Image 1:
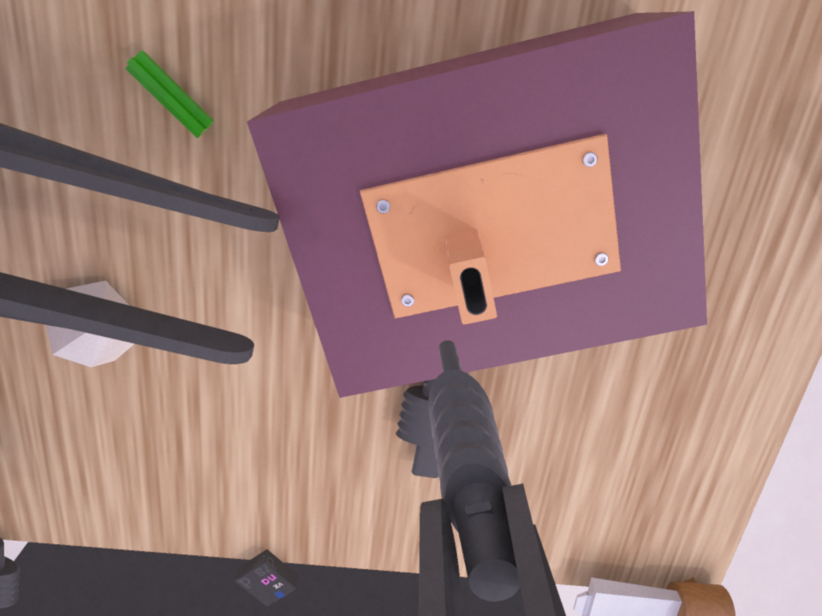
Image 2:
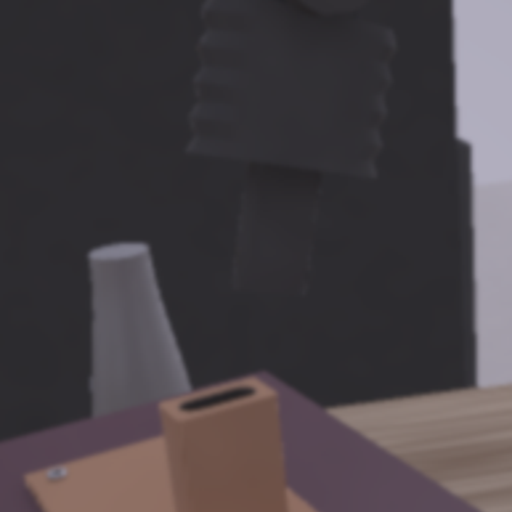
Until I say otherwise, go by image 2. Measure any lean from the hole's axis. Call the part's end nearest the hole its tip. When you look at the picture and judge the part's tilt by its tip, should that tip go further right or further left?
The tip should go further right.
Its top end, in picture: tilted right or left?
right
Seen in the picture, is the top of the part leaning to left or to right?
right
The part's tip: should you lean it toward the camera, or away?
away
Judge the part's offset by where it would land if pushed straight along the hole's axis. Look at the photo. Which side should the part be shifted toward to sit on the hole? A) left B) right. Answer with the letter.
A
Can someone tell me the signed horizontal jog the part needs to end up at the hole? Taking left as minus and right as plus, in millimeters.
-10 mm
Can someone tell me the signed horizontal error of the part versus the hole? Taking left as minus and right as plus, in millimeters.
+10 mm
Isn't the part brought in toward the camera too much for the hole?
Yes
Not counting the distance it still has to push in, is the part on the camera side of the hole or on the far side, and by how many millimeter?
On the camera side, 5 mm.
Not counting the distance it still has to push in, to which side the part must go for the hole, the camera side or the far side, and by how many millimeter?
To the far side, 5 mm.
